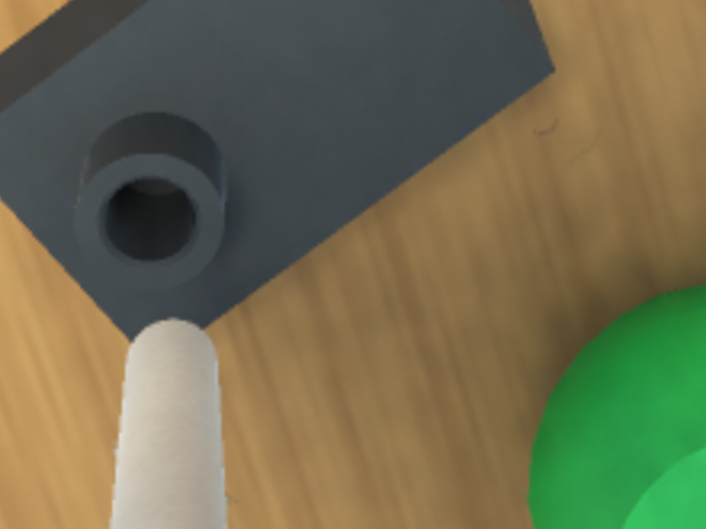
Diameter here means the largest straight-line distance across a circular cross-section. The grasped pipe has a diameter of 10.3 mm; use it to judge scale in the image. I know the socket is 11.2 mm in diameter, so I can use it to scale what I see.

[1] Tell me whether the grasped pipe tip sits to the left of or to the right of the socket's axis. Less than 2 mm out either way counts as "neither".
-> Right
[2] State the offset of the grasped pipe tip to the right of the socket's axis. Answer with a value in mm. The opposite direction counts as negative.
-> 4
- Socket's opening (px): (149, 222)
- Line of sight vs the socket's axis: 26 degrees
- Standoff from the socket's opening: 22 mm
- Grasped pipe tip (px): (171, 365)
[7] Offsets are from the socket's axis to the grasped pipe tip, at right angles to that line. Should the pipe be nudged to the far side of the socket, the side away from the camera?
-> No
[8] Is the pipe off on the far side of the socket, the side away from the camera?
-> Yes
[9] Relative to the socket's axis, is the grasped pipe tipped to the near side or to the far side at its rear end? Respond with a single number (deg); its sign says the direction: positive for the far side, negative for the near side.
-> -14
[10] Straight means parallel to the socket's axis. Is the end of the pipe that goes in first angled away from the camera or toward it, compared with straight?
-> away
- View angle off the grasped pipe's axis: 16 degrees
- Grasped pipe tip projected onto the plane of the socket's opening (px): (179, 270)
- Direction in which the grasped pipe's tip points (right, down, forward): [-0.11, 0.01, 0.99]
